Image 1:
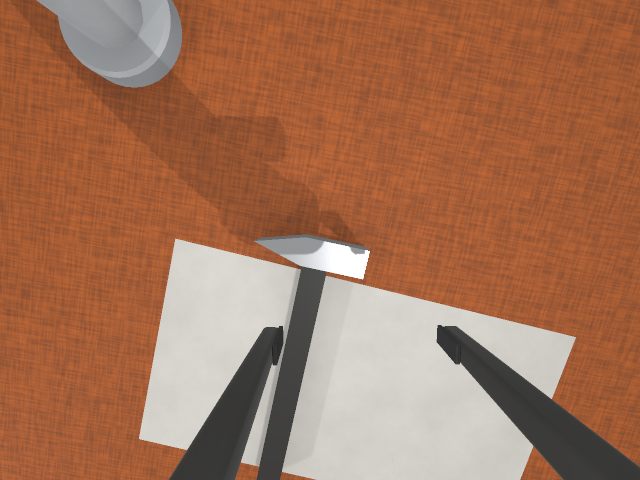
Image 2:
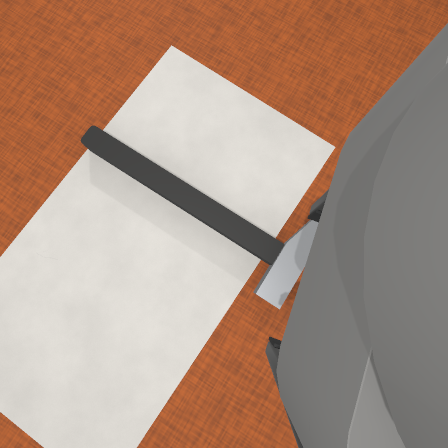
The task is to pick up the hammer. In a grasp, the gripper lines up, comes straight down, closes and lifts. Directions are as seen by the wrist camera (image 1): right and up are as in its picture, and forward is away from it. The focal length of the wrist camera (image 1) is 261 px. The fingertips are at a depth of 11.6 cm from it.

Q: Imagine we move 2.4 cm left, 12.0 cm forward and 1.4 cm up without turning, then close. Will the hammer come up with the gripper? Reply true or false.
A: false

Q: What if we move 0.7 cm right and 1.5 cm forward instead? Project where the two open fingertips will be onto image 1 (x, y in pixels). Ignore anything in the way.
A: (300, 323) and (436, 322)

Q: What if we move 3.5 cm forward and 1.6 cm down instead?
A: (291, 340) and (409, 340)
